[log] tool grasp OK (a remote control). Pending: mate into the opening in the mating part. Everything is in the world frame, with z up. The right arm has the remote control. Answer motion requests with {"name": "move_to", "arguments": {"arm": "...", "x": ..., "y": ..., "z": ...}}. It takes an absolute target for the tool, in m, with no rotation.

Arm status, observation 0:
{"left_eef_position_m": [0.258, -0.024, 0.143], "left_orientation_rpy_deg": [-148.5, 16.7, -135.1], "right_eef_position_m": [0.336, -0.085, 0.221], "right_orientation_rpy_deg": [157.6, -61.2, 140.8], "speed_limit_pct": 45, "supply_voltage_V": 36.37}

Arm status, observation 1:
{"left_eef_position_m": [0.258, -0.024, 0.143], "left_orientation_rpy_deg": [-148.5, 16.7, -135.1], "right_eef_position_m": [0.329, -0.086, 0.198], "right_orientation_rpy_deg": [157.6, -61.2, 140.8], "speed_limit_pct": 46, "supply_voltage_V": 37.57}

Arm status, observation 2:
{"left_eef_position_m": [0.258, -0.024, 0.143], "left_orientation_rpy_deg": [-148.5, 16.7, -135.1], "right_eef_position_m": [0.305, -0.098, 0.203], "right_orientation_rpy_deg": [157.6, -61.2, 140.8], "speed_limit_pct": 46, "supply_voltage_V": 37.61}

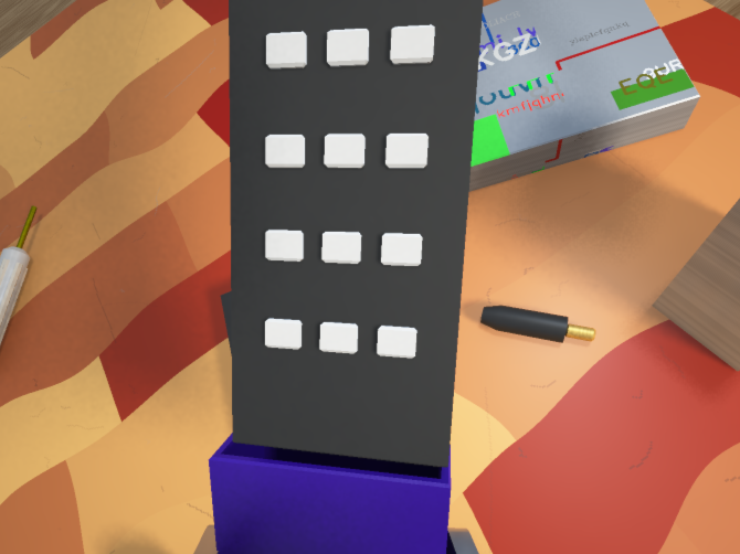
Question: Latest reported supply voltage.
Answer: 37.61 V
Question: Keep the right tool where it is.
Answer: {"name": "move_to", "arguments": {"arm": "right", "x": 0.305, "y": -0.098, "z": 0.203}}
